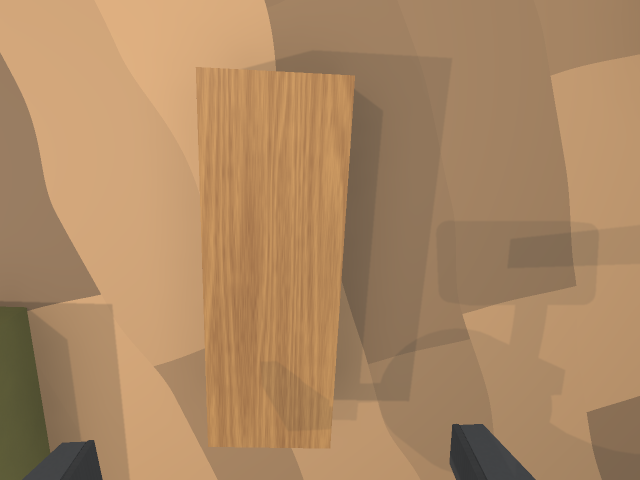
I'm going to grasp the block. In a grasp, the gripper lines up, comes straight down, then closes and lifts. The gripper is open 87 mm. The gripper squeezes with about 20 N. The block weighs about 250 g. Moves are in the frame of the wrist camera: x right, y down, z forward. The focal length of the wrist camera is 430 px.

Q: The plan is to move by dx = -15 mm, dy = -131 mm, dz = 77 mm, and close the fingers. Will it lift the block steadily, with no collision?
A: No.

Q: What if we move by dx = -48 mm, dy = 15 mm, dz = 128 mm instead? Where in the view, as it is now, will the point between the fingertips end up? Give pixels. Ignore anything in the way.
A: (212, 363)

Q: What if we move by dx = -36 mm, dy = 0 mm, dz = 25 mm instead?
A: (168, 410)

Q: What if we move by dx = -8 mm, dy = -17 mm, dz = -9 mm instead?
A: (237, 395)
